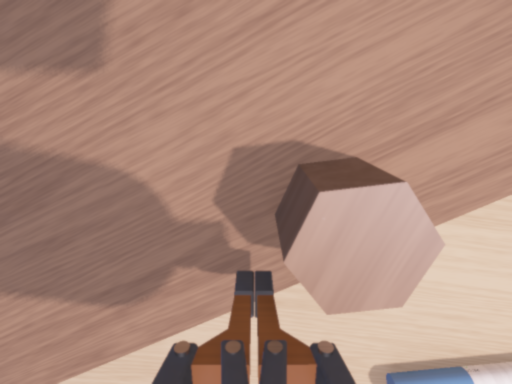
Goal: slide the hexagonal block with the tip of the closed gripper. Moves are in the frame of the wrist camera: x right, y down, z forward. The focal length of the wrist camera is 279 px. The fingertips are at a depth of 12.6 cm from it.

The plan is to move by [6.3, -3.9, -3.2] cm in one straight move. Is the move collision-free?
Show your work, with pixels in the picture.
Path of the gripper's tip: [254, 282] to [439, 196]
Height above the table: 1.4 cm to 3.3 cm
After 1.0 cm, a finger hits the hexagonal block at [319, 304].
Answer: No
